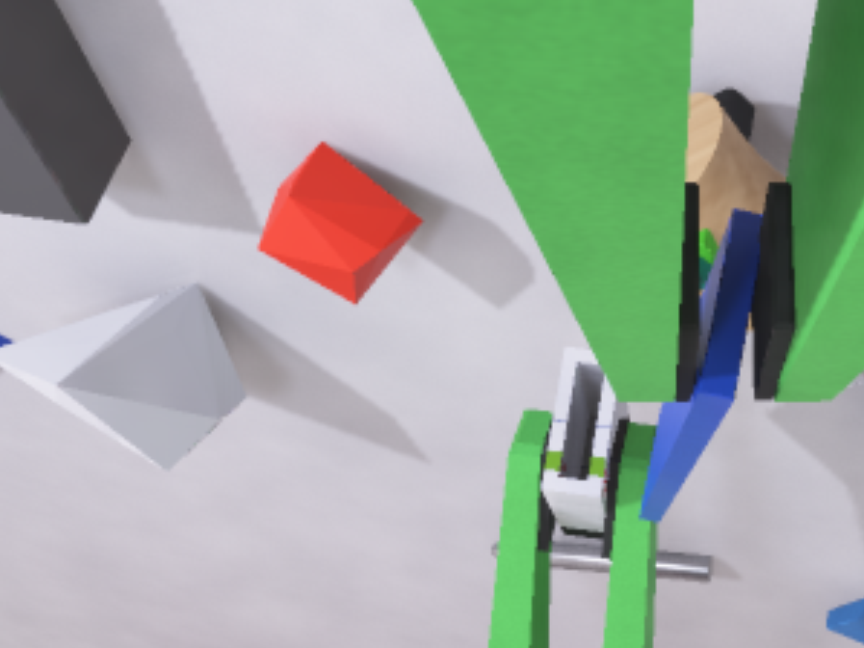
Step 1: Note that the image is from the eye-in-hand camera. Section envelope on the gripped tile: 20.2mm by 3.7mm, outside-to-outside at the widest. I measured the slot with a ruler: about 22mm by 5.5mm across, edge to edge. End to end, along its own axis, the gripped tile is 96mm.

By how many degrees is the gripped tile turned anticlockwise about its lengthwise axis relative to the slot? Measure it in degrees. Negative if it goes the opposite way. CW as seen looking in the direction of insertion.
-3.0
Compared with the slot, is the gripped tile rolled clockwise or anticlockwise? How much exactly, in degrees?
3.0 degrees clockwise
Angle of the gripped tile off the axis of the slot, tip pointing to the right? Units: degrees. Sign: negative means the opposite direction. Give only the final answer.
-4.8
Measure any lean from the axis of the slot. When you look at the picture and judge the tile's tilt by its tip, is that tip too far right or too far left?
The tip is too far left.
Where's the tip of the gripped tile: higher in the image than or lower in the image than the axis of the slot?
Lower
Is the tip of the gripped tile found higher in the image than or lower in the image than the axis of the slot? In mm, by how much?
9 mm lower
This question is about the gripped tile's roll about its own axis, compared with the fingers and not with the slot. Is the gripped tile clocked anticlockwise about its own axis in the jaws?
No
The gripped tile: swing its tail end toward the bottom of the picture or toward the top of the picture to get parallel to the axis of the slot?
Up
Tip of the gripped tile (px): [659, 465]
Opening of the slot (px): [582, 420]
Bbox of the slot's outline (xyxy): [558, 361, 605, 480]
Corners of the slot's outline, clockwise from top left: [576, 361], [605, 365], [587, 480], [558, 476]
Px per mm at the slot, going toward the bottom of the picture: 5.3
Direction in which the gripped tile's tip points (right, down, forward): [-0.08, 0.22, 0.97]
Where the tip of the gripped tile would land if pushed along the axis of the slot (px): [659, 468]
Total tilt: 5.4 degrees
